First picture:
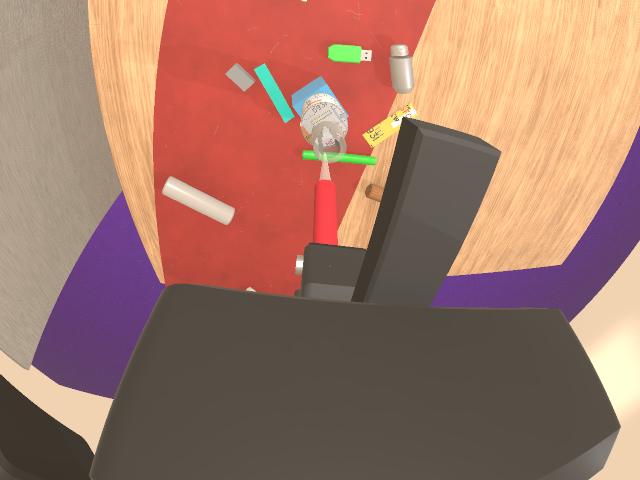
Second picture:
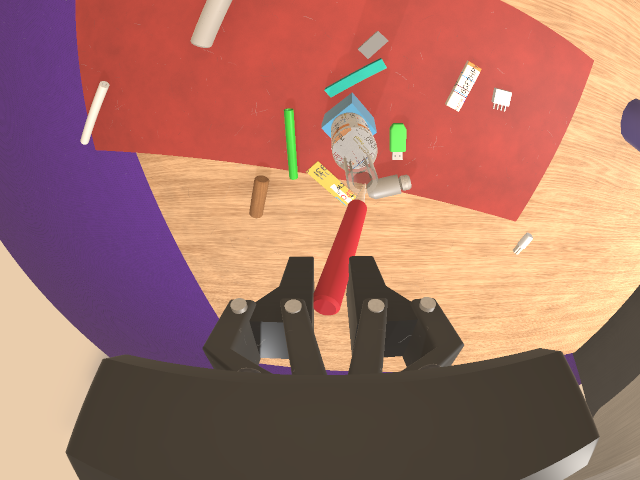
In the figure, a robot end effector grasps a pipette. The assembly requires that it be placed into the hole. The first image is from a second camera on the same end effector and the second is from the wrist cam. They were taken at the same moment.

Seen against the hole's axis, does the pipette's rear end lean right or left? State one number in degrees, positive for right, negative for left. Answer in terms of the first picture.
-6
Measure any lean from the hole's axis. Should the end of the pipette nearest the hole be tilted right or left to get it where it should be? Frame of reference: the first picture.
left
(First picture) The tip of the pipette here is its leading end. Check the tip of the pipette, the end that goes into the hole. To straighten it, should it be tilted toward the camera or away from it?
Away from it
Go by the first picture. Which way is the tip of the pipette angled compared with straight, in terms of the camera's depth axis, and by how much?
Toward the camera, 13°
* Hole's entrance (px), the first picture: (329, 148)
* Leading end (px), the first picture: (324, 153)
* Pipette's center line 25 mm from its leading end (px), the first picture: (325, 182)
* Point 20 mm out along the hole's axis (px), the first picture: (332, 160)
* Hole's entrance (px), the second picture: (362, 180)
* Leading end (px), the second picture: (365, 183)
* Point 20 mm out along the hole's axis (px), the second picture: (366, 196)
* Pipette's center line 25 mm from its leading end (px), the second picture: (358, 204)
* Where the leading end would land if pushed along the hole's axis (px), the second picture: (362, 175)
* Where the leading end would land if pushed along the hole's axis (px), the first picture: (323, 147)
